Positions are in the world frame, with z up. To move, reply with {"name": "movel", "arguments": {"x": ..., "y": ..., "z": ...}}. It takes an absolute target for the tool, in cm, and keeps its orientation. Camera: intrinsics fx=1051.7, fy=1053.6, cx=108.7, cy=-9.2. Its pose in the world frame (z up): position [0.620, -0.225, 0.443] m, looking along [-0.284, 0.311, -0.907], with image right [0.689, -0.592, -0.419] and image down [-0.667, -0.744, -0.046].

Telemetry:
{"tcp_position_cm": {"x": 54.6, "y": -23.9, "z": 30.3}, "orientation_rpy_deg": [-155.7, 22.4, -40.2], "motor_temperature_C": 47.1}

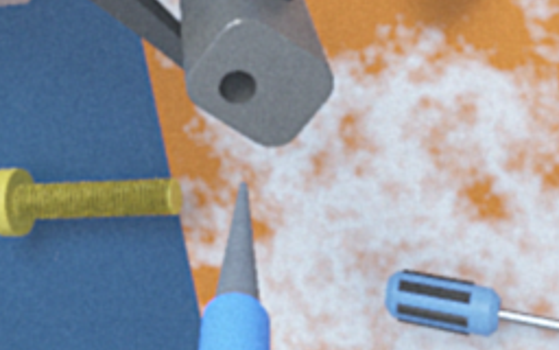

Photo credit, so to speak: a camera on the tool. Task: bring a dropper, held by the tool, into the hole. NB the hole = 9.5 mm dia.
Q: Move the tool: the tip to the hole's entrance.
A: {"name": "movel", "arguments": {"x": 54.5, "y": -21.5, "z": 25.6}}
